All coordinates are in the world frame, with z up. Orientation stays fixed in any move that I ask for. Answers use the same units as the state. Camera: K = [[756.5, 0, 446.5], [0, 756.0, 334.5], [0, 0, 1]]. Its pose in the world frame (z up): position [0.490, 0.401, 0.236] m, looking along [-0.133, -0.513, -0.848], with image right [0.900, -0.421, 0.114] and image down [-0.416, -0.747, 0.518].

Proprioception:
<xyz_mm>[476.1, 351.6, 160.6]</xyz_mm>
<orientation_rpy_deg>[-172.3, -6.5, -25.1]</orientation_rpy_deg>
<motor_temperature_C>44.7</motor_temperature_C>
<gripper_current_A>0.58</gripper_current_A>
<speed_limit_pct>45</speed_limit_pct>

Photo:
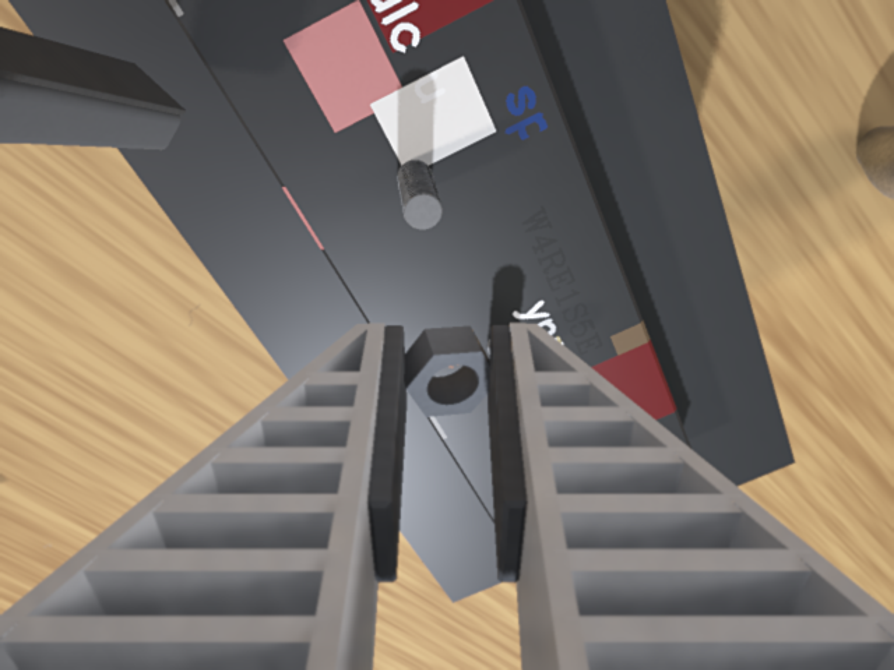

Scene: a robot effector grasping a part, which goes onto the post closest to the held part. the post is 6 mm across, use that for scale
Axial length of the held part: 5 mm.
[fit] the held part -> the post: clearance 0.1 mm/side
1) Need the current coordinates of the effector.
[476.1, 351.6, 160.6]

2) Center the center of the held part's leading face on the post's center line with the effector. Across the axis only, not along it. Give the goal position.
[479.2, 357.3, 160.6]

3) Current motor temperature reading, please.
44.7 C

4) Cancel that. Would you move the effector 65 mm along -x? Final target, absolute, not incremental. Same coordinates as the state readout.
[411.1, 351.6, 160.6]
